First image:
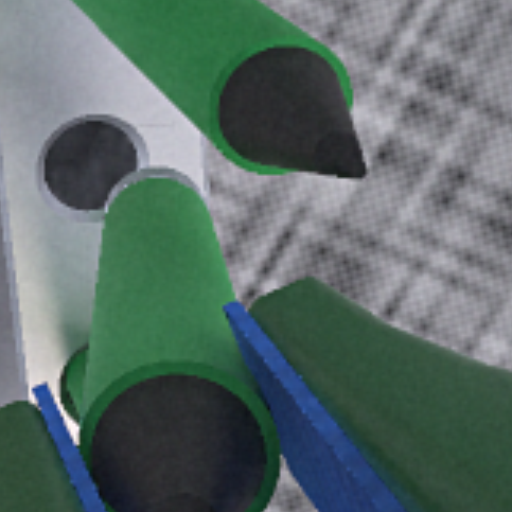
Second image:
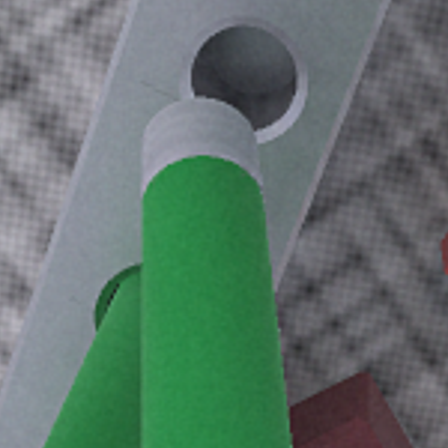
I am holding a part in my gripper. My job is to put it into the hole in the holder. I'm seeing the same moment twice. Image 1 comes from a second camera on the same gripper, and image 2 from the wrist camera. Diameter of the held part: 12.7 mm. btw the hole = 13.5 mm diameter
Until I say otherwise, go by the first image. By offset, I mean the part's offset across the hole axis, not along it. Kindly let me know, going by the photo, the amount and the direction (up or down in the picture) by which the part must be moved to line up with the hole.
Down, 2.7 mm
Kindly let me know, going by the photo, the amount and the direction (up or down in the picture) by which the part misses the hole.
Up, 2.7 mm
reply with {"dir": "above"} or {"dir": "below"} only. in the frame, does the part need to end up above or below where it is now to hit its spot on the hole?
{"dir": "below"}
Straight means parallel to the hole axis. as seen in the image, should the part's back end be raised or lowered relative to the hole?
it should be lowered.
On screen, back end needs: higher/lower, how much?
Lower, 10.5°
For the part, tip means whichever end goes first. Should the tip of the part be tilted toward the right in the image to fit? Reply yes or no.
no
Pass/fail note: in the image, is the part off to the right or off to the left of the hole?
Off to the right
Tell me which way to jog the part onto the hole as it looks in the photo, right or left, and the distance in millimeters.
Left, 1.6 millimeters
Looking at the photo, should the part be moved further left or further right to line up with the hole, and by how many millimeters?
Further left, 1.6 mm
